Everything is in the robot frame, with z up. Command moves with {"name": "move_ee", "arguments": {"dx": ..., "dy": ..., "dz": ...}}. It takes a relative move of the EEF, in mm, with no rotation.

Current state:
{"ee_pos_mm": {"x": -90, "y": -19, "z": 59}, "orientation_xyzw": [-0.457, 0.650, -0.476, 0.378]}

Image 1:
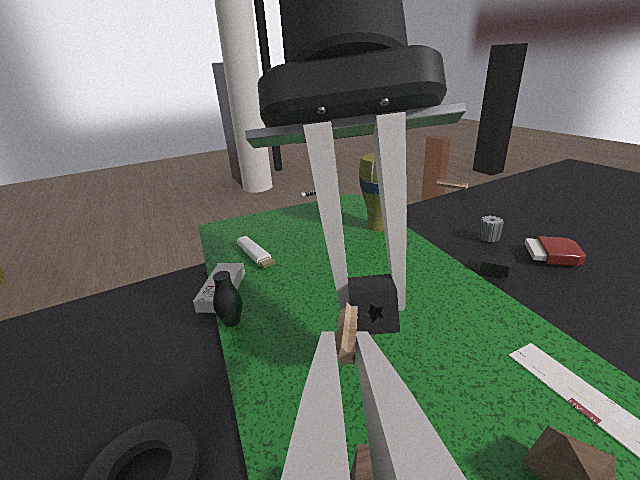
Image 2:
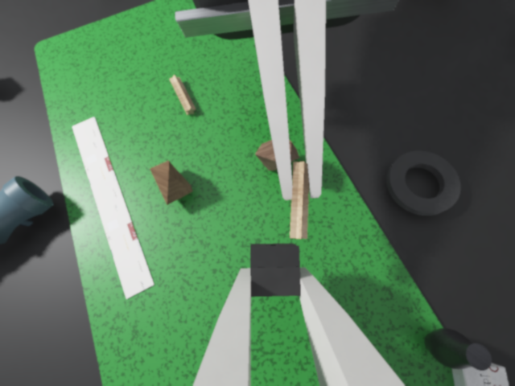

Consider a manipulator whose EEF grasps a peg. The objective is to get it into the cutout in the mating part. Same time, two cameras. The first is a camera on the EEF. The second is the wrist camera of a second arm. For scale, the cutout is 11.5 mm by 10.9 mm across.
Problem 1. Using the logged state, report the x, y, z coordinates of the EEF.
{"x": -90, "y": -19, "z": 59}
